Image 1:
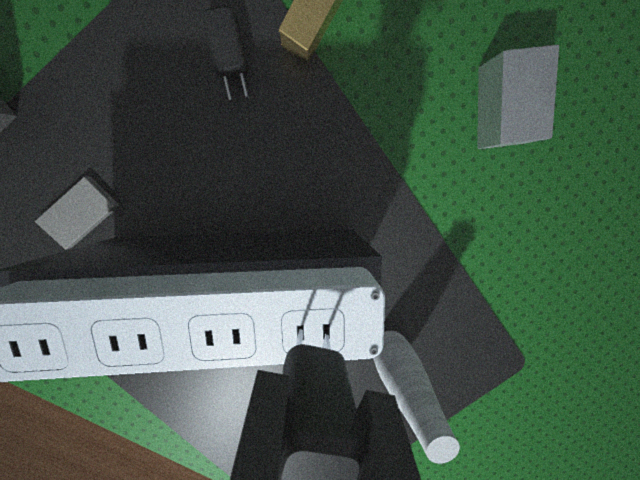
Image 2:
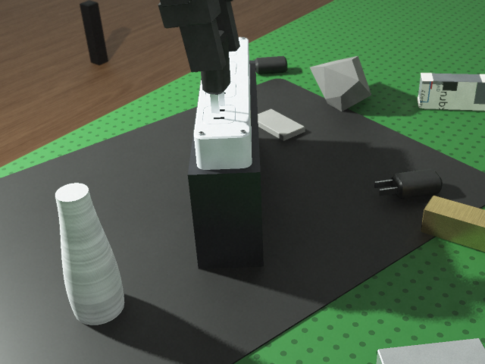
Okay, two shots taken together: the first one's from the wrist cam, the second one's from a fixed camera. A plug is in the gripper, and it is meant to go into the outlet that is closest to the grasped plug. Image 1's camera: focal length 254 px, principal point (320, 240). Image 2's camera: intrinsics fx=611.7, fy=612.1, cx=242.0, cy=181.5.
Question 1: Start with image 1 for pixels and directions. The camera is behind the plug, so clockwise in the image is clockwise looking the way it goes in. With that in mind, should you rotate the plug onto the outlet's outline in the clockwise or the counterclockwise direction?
Rotate it in the counterclockwise direction.
